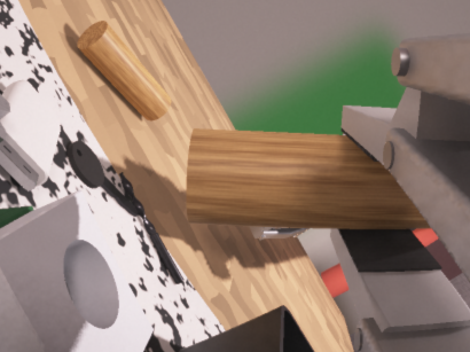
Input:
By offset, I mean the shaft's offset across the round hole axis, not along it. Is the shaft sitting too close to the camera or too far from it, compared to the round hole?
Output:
Too far

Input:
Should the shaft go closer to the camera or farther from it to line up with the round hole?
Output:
Closer

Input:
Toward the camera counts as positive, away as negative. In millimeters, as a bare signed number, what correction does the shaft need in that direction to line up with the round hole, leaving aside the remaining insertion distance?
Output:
8.5

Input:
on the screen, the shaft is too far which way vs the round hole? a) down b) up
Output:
b

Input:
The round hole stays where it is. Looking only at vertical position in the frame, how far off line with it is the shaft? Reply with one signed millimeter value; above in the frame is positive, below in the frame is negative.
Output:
+17.3 mm

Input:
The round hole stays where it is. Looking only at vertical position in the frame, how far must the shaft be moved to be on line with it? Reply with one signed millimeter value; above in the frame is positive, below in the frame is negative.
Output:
-17.3 mm

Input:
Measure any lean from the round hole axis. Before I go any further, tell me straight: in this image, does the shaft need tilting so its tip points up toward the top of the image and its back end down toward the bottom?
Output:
No

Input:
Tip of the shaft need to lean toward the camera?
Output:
No
